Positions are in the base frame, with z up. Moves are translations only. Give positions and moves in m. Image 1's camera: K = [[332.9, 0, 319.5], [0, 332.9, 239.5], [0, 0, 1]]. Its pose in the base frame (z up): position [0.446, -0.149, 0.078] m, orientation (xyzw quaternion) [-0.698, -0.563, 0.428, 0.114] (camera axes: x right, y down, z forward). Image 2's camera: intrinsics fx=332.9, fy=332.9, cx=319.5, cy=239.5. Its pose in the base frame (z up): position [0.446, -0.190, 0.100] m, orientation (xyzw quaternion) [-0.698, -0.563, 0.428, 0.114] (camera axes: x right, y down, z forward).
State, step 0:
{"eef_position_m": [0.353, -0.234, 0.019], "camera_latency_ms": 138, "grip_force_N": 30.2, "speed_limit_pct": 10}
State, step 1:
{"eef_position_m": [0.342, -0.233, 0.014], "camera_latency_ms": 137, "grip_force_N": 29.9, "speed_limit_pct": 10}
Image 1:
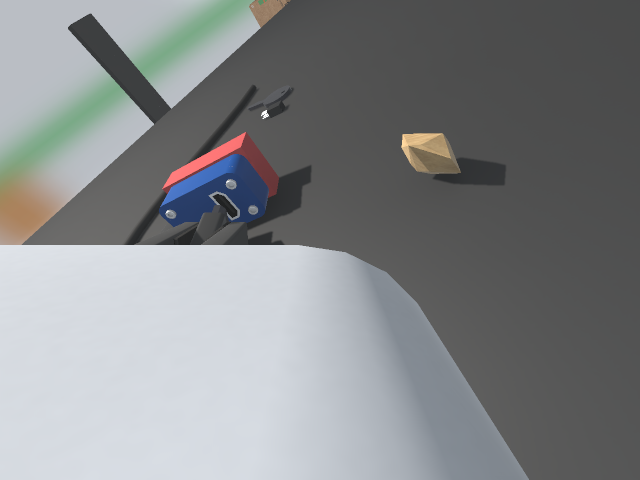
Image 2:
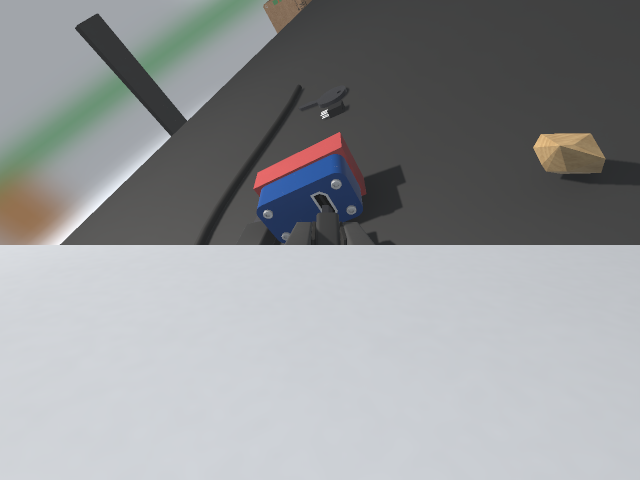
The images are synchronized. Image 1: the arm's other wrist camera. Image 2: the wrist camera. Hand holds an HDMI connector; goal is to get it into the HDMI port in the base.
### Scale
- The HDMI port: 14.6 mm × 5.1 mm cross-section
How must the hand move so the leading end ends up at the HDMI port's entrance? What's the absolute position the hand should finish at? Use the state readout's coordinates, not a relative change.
[0.332, -0.234, 0.014]
